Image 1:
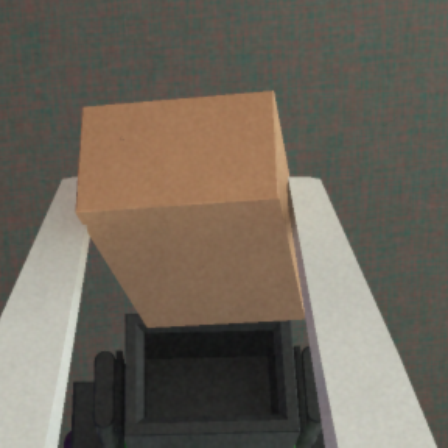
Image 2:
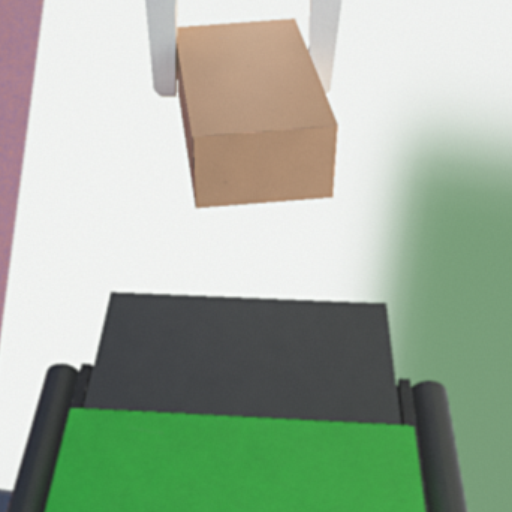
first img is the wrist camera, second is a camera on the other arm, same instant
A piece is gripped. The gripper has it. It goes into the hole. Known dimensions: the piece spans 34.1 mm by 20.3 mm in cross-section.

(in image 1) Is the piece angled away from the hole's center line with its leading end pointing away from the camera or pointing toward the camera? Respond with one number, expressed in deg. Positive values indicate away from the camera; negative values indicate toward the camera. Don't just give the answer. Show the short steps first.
Leading end at (224, 278)
50 mm back along its center line: (186, 178)
If it were straight, that would be at (232, 176)
The difference has a component of 3.3 px toward the camera
At about 5.08 px/mm, that's 3.3 / 5.08 = 0.6 mm
Its tail end leans asin(0.6 / 50) = 1° that way, so its leading end points away from the camera
=> +1

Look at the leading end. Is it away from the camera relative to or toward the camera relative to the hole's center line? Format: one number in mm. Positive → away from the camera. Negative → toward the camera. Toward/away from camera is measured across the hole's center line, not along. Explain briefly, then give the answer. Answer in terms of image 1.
Image 1: leading end at (224, 278), hole at (210, 370)
Image 2: leading end at (265, 168), hole at (244, 366)
Let g be the gap along the axis, d the offset away from image 1's camera, and s the offset to the right in image 1
s ≈ 2.1 mm
In image 1 it looks 19.5 mm out along the axis: 0.27 g + 0.96 d - 0.01 s = 19.5
In image 2 it looks 47.0 mm out along the axis: 0.69 g - 0.71 d + 0.09 s = 47.0
Solving: g = 68.8 mm, d = 1.0 mm
=> +1.0

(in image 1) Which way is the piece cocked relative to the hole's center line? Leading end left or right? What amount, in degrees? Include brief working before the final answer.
Leading end at (224, 278)
50 mm back along its center line: (186, 178)
If it were straight, that would be at (232, 176)
The difference has a component of 45.5 px left
At about 5.61 px/mm, that's 45.5 / 5.61 = 8.1 mm
Its tail end leans asin(8.1 / 50) = 9° that way, so its leading end points right
=> 9° right

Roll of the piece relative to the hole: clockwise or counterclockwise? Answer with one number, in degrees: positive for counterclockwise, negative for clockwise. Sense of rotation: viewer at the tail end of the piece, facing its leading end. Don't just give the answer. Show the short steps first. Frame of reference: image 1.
Across its leading end, its midline runs from (148, 282) to (302, 273)
Matched to the hole, that would run from (148, 284) to (302, 272)
So it's rolled about 1° clockwise
=> -1
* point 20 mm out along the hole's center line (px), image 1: (211, 348)
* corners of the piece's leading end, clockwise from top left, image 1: (149, 239), (299, 230), (305, 319), (147, 328)
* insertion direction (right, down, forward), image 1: [0.00, 0.55, 0.84]
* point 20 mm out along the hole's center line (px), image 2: (248, 296)
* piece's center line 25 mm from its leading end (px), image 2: (251, 117)
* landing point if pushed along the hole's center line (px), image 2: (256, 369)
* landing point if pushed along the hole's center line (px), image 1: (217, 367)

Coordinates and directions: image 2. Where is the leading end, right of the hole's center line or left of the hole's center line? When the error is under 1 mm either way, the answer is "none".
right

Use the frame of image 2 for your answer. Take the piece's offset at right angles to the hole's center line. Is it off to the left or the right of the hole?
right
